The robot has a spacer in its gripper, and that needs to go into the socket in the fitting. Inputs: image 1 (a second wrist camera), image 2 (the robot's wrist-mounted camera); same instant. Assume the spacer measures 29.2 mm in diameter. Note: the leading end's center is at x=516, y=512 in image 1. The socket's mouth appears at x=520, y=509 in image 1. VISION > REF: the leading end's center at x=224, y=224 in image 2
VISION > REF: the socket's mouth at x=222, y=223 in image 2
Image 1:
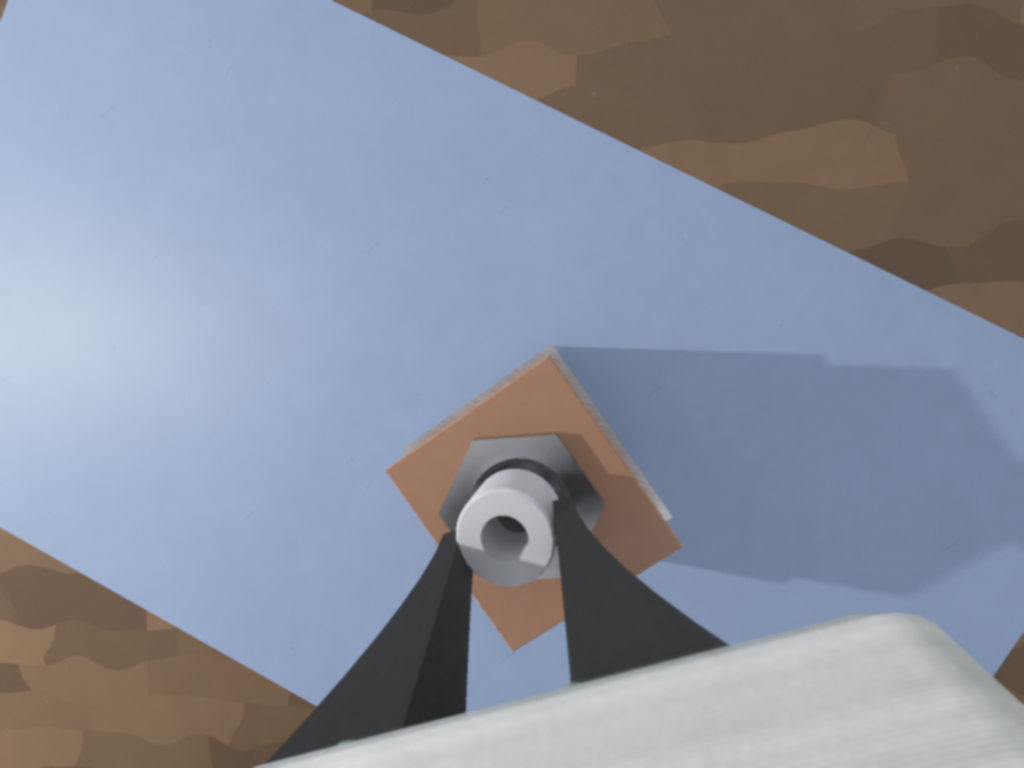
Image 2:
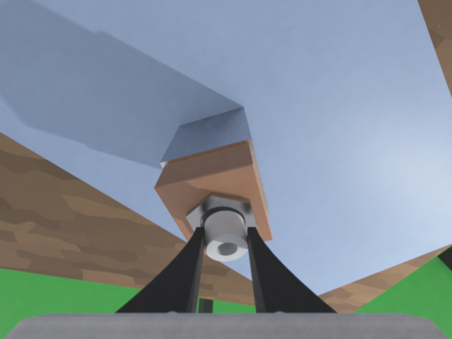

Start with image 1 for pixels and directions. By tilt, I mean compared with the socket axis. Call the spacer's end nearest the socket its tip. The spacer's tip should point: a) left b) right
a
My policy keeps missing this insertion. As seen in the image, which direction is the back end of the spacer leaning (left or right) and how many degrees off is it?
Left, 5.2 degrees
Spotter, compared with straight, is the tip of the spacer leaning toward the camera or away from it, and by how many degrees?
Toward the camera, 2.7°
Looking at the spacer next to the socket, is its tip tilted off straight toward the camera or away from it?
Its tip is tilted off toward the camera.
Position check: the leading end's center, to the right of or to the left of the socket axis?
Left
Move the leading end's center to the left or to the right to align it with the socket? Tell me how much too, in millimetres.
Right, 0.9 mm
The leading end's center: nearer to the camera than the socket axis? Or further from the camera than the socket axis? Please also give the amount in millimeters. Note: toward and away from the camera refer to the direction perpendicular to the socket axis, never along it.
Further, 0.7 mm
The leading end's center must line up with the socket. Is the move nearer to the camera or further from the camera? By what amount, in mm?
Nearer, 0.7 mm
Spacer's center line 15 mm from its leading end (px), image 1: x=508, y=530
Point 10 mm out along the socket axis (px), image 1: x=518, y=520
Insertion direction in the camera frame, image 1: [0.09, -0.07, 0.99]
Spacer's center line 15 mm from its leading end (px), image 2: x=226, y=241
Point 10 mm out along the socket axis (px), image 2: x=222, y=234
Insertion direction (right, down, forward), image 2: [0.00, -0.55, 0.84]
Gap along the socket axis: 1.6 mm
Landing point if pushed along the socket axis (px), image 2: x=224, y=223
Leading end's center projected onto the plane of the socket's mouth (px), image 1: x=517, y=510
